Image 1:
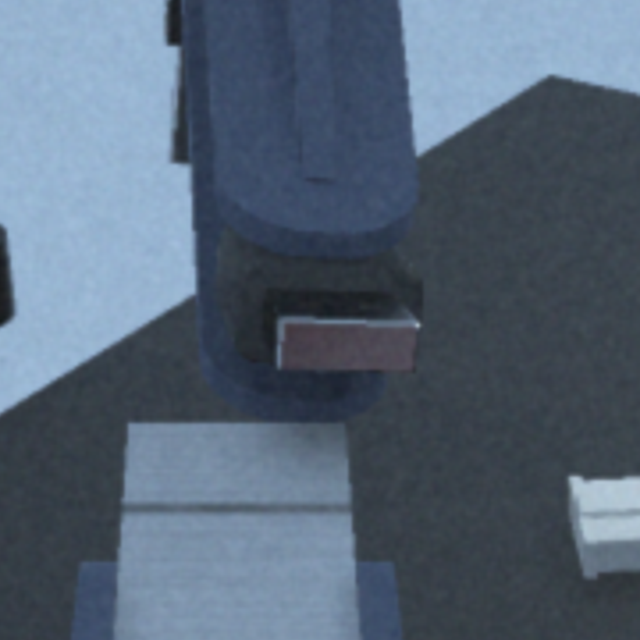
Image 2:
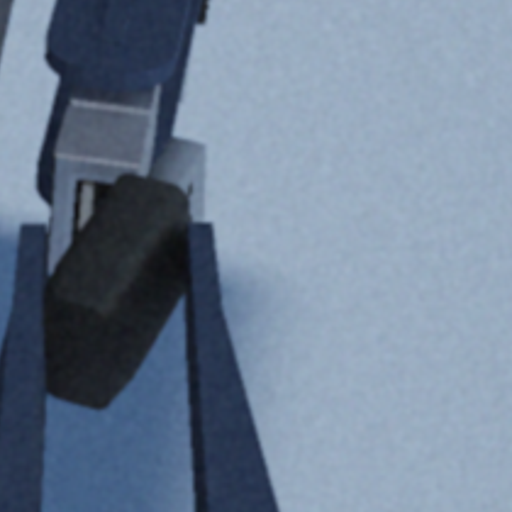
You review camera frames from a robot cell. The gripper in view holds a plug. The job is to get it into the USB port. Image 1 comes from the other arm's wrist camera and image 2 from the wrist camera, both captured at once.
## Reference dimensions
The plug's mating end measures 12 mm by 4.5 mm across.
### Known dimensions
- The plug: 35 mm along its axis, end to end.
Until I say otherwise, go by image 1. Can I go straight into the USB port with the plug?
Not yet. Swing the plug's tail end 7° right and 16° to the near side, pivoting on its tip. Turn it 4° clockwise, as seen from its tail end. Shift the plug 10.0 mm left and 11.4 mm to the far side. Then slide it straight in.
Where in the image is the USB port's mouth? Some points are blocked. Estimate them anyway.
(236, 473)
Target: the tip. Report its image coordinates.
(348, 346)
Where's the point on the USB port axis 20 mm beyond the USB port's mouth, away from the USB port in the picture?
(236, 358)
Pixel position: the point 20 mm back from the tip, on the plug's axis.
(317, 295)
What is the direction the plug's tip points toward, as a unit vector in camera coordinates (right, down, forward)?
[0.10, 0.30, -0.95]
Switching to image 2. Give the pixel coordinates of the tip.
(189, 177)
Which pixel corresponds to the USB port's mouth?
(91, 221)
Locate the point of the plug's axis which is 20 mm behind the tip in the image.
(127, 272)
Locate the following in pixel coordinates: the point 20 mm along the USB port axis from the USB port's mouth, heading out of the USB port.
(70, 312)
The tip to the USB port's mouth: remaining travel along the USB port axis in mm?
1.6 mm
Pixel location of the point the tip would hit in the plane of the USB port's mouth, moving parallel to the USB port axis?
(190, 171)
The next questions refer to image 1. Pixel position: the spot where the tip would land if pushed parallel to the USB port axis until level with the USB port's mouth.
(349, 356)
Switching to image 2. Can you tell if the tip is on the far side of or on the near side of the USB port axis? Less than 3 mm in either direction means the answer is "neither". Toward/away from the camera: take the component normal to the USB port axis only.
near side
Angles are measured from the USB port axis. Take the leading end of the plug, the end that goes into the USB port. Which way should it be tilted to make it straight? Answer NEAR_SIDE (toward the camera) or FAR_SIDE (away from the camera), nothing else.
FAR_SIDE
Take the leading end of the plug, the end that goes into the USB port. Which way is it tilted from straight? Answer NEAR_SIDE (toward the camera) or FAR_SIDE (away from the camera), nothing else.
NEAR_SIDE
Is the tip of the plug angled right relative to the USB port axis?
yes
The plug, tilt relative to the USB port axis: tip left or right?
right
